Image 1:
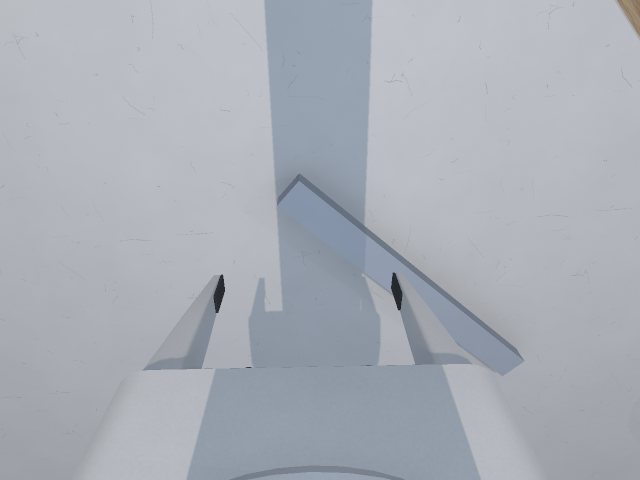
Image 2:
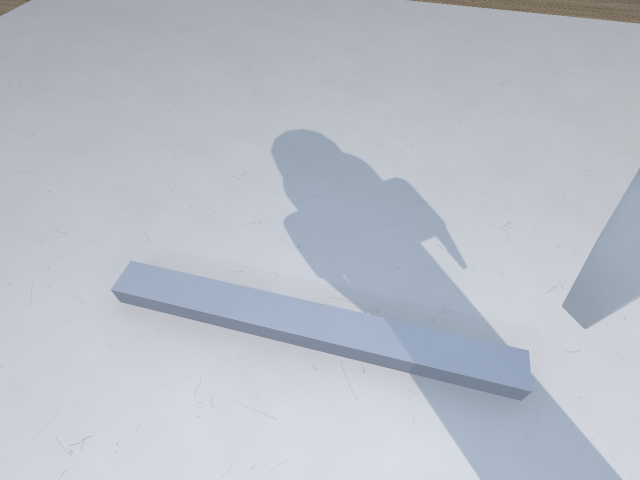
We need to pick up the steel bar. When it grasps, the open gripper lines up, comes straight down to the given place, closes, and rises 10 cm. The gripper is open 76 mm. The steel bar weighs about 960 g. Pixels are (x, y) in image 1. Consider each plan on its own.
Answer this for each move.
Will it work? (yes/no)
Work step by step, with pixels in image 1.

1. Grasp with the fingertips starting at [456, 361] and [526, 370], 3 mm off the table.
Way in: clear.
The fingers overlap it by 14 mm from their tips.
They meet a corner or a slope.
That's too steep for friction to hold.
Answer: no

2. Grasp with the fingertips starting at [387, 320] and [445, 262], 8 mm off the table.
Way in: clear.
The fingers overlap it by 9 mm from their tips.
Width at the pads: 26 mm
Once gripped, the pads press on it about 5° from head-on.
Weight: about 960 g
Center of mass: [413, 287], 4 mm horizontally from the middle of where it's gripped
The pads can hold that.
Answer: yes

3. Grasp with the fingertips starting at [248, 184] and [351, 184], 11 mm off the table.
Way in: clear.
The fingers overlap it by 5 mm from their tips.
They meet a corner or a slope.
That's too steep for friction to hold.
Answer: no

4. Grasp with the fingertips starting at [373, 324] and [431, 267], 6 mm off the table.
Way in: clear.
The fingers overlap it by 11 mm from their tips.
Width at the pads: 26 mm
Once gripped, the pads press on it head-on.
Weight: about 960 g
Center of mass: [413, 287], 1 mm horizontally from the middle of where it's gripped
The pads can hold that.
Answer: yes

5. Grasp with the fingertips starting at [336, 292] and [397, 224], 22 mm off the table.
Way in: clear.
Between the pads: nothing. They close 5 mm short of it.
Answer: no

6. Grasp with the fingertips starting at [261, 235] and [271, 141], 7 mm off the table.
Way in: clear.
Between the pads: nothing. They close 5 mm to the side of it.
Answer: no
